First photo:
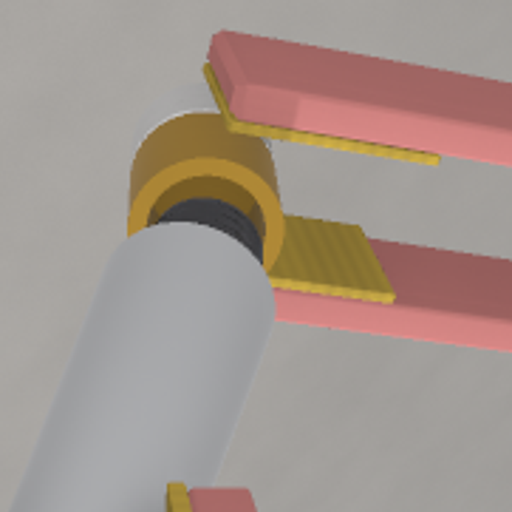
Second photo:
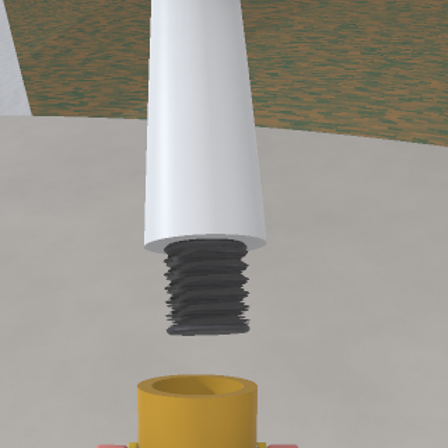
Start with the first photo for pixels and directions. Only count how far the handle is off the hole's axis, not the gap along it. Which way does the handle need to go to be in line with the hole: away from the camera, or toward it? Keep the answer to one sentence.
It needs to go away from the camera.

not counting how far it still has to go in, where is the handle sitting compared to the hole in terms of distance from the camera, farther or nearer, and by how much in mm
nearer, 2.0 mm

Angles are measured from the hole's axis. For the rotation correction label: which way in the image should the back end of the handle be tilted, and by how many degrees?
Right, 11°

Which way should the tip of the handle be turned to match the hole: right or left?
Left

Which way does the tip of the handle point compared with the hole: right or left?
Right
